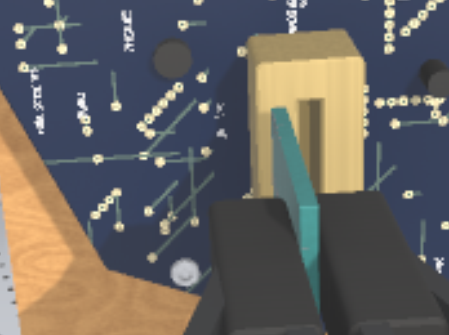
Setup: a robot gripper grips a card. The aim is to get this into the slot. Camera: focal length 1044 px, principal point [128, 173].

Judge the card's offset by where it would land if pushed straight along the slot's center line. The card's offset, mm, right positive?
-4.4 mm
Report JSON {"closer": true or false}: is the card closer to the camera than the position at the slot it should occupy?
{"closer": true}
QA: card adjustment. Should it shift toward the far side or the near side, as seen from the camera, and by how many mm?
Far side, 2.6 mm
